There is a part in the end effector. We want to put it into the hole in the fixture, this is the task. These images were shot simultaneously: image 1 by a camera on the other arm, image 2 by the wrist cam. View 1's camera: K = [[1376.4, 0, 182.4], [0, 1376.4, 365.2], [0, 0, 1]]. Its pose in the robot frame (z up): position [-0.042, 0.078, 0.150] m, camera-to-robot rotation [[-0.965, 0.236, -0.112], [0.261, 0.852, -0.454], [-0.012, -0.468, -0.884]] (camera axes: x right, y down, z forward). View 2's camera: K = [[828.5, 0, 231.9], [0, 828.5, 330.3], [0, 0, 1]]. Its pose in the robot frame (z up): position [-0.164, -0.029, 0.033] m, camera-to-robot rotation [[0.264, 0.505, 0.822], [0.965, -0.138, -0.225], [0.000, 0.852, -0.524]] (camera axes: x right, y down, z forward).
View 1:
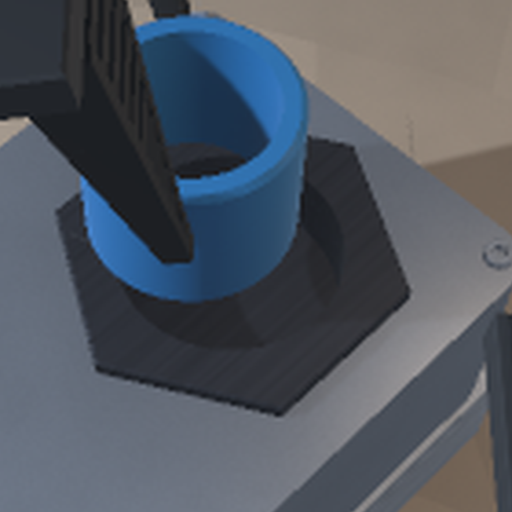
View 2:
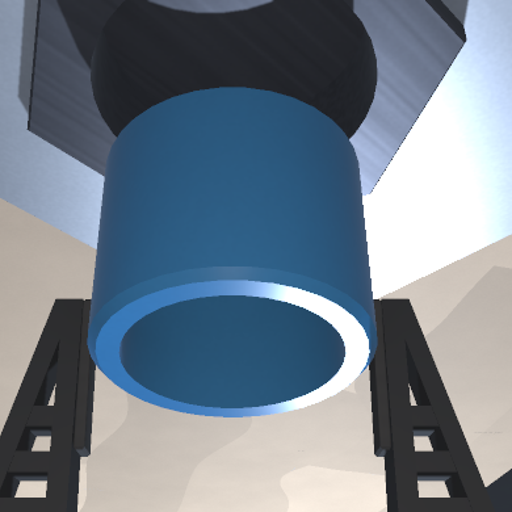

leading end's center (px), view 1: (191, 209)
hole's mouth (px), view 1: (229, 249)
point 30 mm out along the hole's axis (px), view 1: (233, 148)
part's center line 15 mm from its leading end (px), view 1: (191, 157)
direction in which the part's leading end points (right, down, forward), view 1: [0.01, 0.47, 0.88]
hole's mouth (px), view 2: (234, 89)
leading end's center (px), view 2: (232, 184)
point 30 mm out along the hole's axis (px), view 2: (234, 254)
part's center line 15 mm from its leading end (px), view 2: (232, 268)
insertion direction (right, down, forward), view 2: [0.00, -0.85, 0.52]
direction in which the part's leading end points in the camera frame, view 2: [0.00, -0.85, 0.52]
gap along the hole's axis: 12.3 mm
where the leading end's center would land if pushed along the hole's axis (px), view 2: (232, 123)
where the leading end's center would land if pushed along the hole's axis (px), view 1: (192, 248)
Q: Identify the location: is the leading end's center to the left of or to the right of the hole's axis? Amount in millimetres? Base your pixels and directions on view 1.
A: left, 6.9 mm
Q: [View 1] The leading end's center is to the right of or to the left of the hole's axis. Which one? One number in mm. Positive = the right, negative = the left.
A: -6.9
